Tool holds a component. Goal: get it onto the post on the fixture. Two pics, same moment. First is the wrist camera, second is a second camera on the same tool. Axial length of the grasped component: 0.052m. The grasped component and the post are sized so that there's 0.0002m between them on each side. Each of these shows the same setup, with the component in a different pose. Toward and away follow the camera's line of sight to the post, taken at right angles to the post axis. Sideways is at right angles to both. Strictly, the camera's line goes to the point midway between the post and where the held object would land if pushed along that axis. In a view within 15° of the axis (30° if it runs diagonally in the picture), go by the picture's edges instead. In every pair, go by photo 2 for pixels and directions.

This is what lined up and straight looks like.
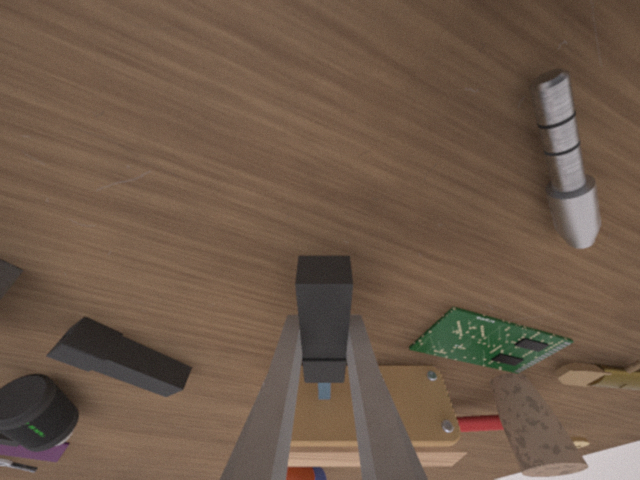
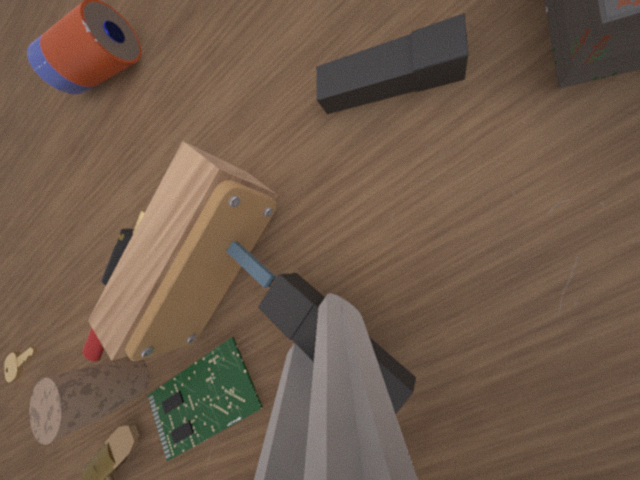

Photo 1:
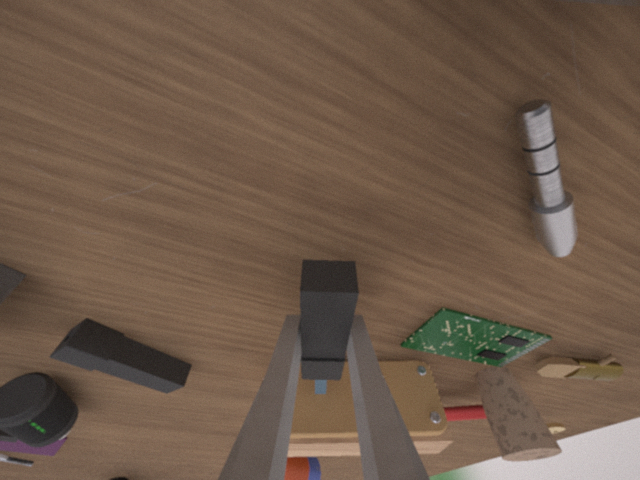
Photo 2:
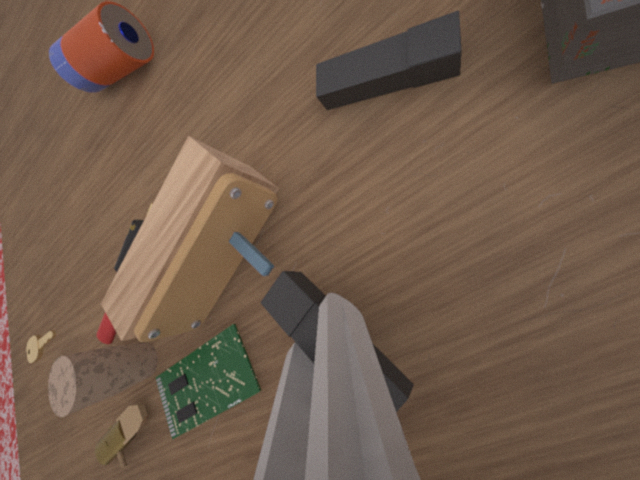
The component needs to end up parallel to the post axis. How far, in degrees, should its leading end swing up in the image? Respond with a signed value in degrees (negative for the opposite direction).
-2
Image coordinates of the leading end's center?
(281, 286)
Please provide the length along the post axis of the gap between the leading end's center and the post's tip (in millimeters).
9 mm

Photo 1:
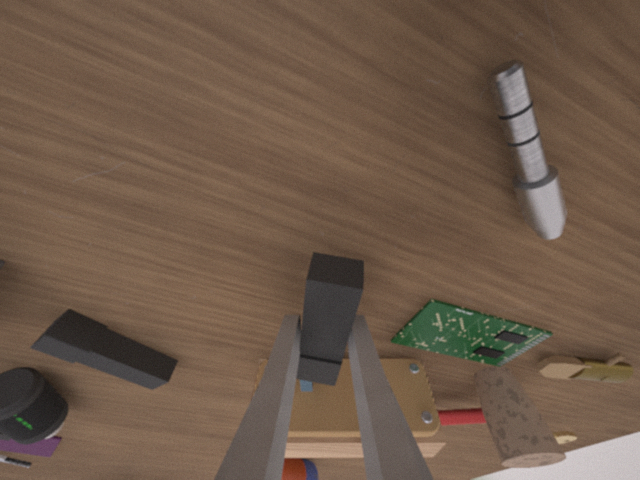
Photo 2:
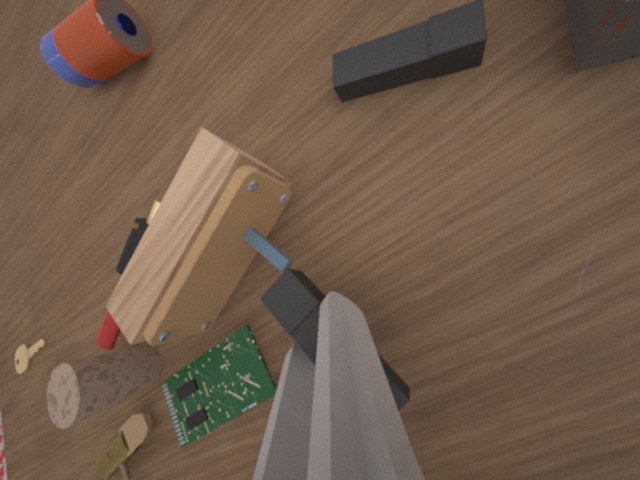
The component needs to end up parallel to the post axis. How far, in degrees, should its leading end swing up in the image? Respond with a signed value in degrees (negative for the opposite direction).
-6
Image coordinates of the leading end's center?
(281, 284)
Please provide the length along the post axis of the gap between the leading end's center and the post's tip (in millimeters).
3 mm

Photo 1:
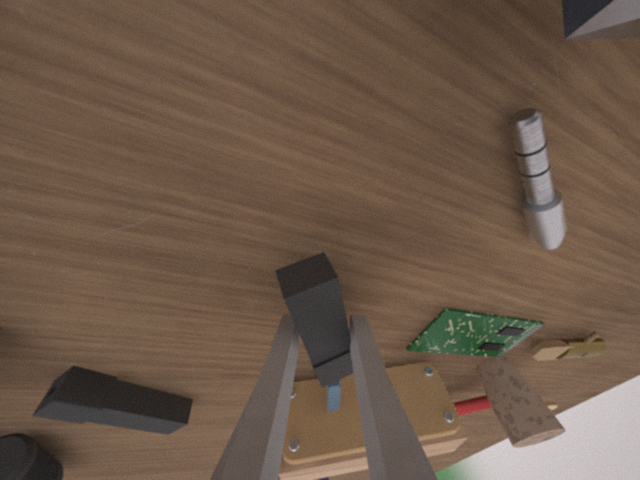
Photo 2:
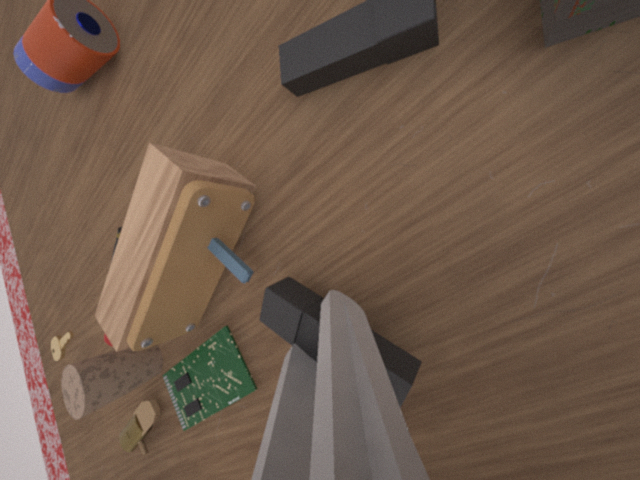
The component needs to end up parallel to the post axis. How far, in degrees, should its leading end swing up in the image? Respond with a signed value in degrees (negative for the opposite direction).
+8
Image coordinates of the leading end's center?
(274, 297)
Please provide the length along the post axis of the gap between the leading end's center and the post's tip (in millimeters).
12 mm
